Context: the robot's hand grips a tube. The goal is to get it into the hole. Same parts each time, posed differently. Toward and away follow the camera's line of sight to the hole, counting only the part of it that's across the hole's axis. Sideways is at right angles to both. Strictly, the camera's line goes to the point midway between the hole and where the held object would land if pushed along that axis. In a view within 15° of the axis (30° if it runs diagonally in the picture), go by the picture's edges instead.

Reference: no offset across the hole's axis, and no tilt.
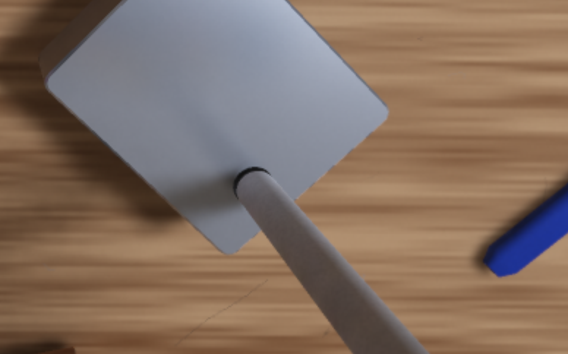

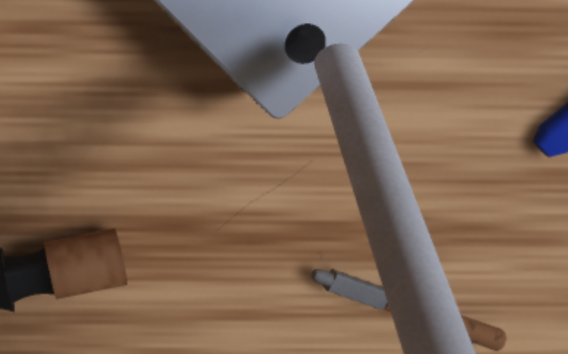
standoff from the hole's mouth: 13 mm

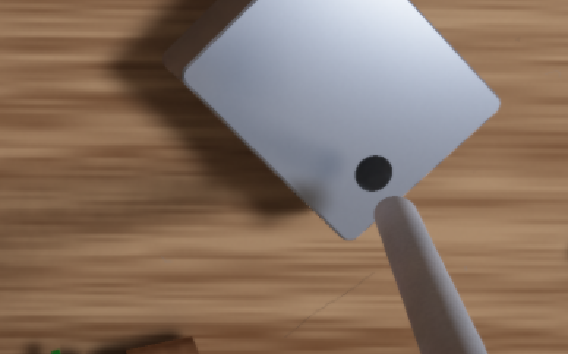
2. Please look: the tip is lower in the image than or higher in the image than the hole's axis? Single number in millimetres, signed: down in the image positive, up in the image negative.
5
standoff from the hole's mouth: 19 mm

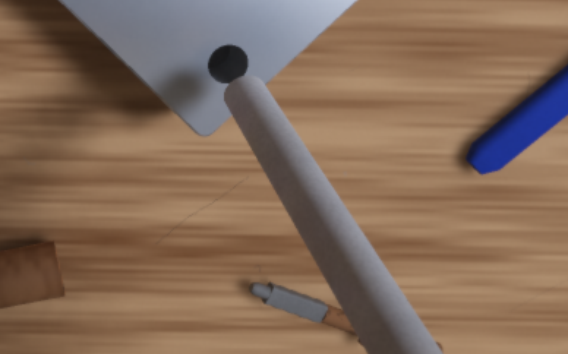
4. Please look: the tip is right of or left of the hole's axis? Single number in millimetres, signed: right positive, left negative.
0
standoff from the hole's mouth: 15 mm

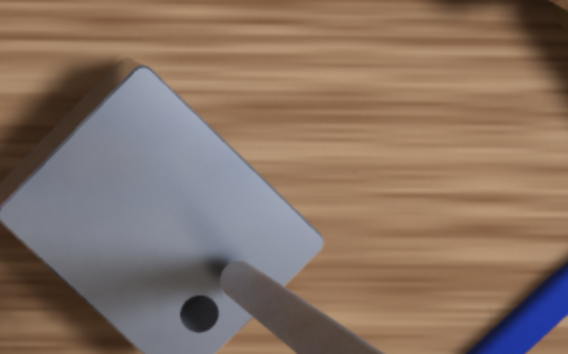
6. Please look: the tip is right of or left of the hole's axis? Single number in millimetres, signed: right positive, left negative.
8
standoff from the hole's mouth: 6 mm

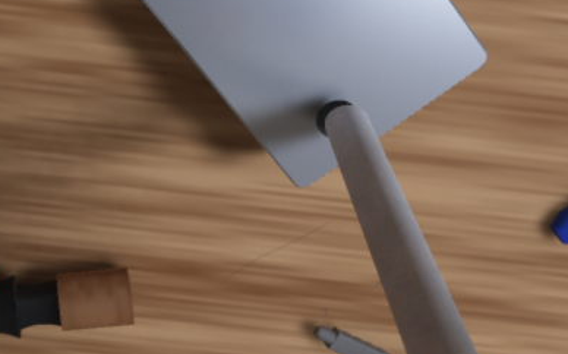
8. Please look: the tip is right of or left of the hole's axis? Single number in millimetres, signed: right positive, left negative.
0
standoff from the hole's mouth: 6 mm

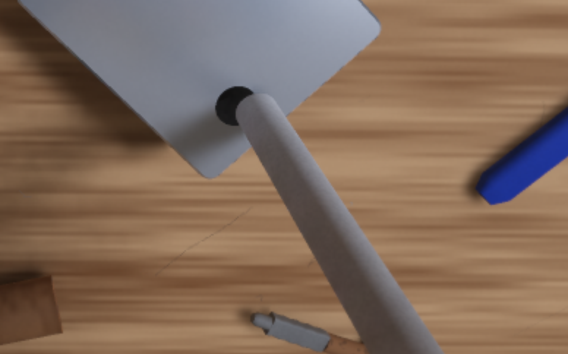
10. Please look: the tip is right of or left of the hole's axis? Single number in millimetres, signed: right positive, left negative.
4
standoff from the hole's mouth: 1 mm

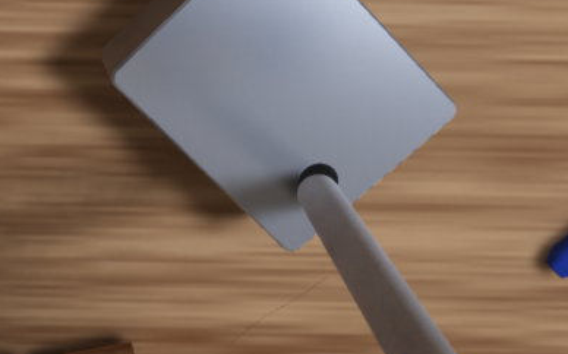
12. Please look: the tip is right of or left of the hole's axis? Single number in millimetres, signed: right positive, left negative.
-2
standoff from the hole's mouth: 3 mm
